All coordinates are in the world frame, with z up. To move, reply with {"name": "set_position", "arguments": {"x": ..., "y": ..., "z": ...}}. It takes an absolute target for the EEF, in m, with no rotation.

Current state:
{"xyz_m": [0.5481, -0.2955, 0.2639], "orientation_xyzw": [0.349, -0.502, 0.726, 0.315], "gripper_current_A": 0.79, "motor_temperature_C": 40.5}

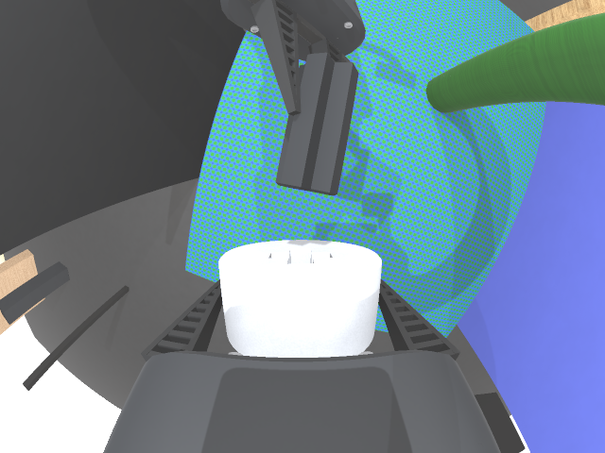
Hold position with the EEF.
{"name": "set_position", "arguments": {"x": 0.5481, "y": -0.2955, "z": 0.2639}}
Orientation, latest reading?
[0.349, -0.502, 0.726, 0.315]
